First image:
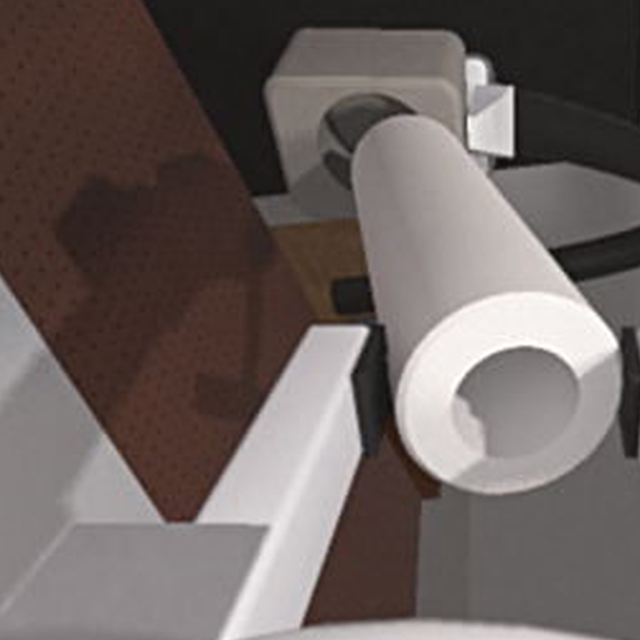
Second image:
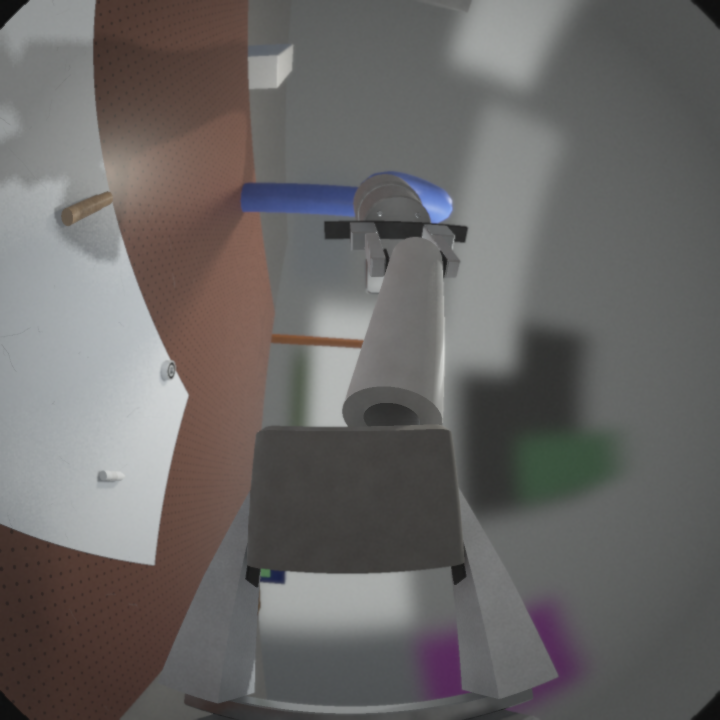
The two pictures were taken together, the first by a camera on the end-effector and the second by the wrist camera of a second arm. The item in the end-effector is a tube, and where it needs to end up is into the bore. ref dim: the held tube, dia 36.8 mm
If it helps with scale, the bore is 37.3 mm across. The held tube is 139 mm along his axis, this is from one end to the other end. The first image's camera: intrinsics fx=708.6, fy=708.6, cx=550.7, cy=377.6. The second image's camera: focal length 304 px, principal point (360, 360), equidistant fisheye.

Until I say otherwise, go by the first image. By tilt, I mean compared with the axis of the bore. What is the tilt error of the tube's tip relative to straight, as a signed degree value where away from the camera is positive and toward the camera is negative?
+18°
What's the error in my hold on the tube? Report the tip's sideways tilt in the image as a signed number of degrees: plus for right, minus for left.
-8°
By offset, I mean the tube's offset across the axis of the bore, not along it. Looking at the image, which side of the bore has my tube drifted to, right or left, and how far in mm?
Right, 12.0 mm
